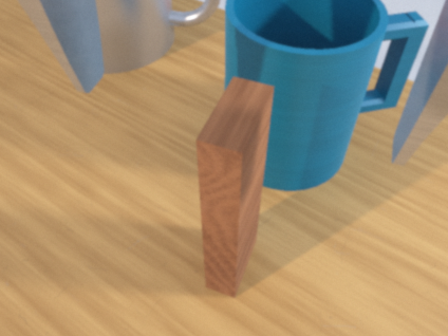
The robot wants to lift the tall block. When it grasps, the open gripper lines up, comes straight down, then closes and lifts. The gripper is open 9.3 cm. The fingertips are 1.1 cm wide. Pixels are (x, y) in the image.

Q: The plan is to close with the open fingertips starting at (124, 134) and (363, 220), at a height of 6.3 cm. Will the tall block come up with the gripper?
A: Yes.
